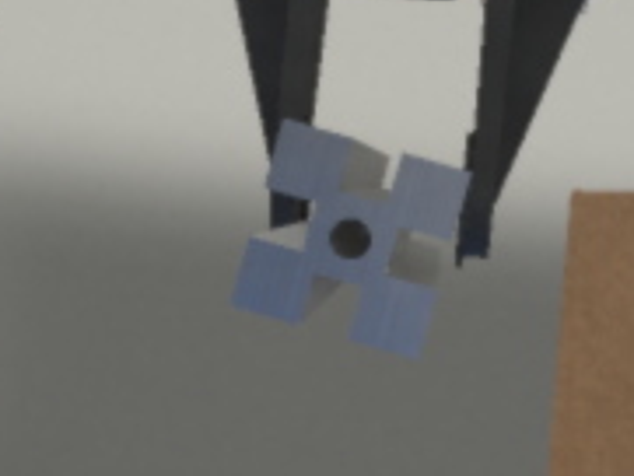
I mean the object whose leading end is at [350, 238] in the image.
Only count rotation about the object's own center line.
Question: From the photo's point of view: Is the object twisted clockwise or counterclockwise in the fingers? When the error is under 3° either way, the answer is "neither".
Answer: clockwise
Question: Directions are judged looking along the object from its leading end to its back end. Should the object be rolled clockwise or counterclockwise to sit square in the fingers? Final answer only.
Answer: counterclockwise
